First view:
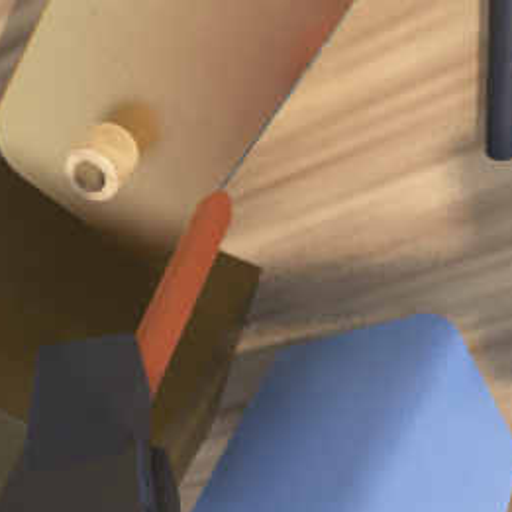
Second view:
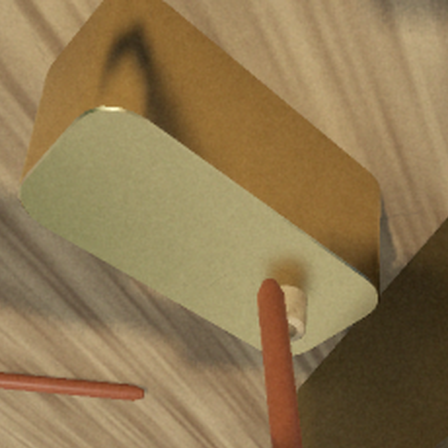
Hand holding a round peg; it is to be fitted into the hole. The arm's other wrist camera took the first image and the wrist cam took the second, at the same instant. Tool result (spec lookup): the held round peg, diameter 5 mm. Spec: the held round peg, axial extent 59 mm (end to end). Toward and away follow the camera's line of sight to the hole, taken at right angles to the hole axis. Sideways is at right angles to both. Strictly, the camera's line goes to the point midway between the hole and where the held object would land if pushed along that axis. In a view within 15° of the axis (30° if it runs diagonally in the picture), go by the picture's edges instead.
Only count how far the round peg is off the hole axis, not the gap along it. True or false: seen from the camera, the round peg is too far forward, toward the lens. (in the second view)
True

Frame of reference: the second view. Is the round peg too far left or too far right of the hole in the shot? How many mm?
Left, 4 mm

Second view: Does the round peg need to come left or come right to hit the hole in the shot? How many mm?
Right, 4 mm

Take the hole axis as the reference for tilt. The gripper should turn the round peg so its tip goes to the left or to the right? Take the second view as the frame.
So the tip goes to the right.

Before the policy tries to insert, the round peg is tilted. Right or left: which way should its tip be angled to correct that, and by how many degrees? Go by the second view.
Right, 8 degrees

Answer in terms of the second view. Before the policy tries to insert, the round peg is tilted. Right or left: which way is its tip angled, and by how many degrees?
Left, 8 degrees

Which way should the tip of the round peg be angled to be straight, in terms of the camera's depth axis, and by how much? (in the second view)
Toward the camera, 2°

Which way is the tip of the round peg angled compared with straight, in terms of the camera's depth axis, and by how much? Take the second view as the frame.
Away from the camera, 2°
